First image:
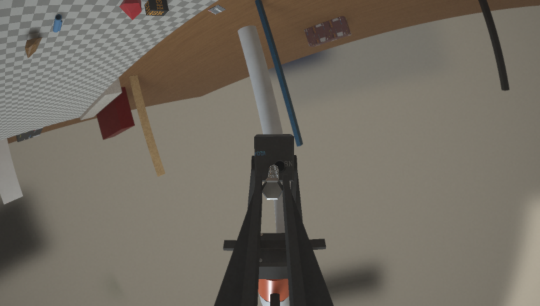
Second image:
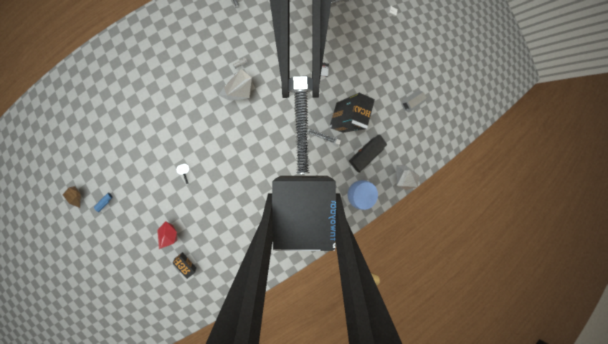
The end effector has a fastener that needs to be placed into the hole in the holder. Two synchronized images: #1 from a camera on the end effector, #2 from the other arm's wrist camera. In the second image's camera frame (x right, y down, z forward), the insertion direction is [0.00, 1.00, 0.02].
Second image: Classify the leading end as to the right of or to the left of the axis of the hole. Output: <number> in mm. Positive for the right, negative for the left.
-5
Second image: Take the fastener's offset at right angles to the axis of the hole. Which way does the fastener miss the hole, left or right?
left
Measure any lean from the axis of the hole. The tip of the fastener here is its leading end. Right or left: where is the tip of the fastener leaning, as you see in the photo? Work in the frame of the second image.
right
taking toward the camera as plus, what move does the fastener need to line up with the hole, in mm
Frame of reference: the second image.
-2 mm
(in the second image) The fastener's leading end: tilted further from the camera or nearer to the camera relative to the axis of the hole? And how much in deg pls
Further, 3.3°
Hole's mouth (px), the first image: (279, 166)
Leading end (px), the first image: (273, 169)
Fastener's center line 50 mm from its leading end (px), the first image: (272, 188)
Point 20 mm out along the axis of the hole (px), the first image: (280, 171)
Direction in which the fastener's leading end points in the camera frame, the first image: [0.03, -0.19, 0.98]
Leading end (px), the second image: (303, 173)
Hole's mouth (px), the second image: (311, 177)
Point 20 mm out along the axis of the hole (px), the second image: (311, 142)
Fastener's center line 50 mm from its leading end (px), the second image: (300, 85)
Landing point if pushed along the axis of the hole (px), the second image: (303, 177)
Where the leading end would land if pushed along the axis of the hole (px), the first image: (273, 168)
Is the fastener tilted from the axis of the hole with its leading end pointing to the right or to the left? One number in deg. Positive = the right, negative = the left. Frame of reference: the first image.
1.6
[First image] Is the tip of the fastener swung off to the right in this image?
Yes.
